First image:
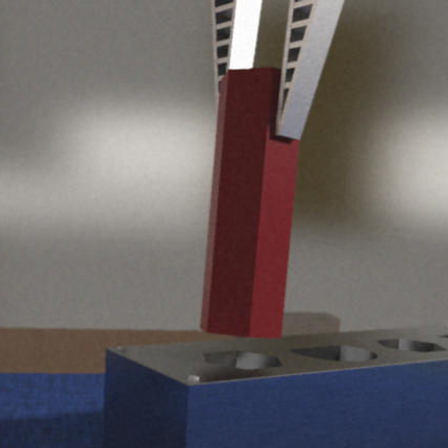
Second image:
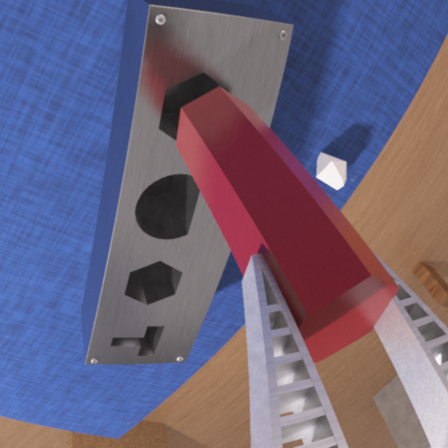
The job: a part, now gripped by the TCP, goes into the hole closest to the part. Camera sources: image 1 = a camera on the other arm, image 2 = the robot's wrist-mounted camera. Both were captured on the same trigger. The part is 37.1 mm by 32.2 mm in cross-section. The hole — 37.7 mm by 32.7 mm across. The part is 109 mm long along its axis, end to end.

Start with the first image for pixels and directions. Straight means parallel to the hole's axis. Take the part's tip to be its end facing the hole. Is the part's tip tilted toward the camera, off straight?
Yes.

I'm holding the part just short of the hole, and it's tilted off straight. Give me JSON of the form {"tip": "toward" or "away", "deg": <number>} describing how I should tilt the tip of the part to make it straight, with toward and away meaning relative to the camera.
{"tip": "away", "deg": 5}

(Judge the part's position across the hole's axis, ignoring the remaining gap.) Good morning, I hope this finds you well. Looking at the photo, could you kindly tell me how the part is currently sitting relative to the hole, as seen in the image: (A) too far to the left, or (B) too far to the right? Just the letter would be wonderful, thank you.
A

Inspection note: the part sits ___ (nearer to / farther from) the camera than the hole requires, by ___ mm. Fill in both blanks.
Farther from, 4.7 mm
